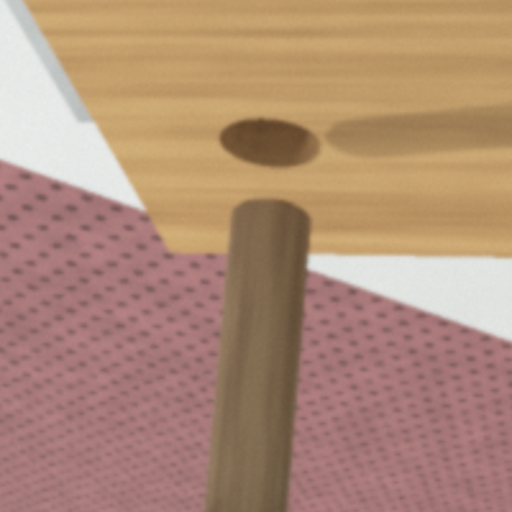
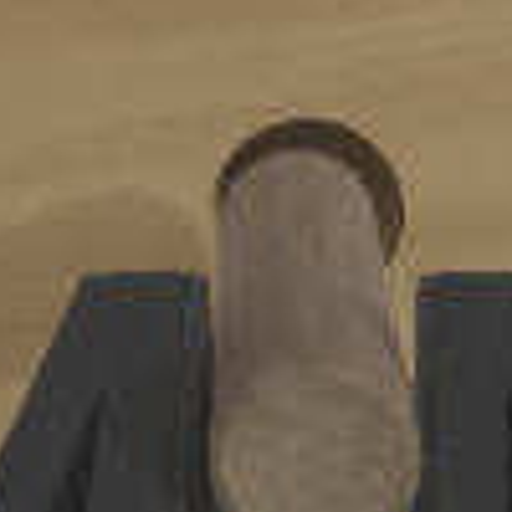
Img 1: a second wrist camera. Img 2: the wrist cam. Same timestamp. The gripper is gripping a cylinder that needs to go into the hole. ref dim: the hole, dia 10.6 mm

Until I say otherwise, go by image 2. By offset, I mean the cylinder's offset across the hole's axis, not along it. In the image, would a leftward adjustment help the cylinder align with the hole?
No
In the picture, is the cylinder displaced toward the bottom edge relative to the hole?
No
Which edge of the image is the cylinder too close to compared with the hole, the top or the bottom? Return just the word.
top
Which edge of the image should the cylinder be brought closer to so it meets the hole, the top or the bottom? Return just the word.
bottom
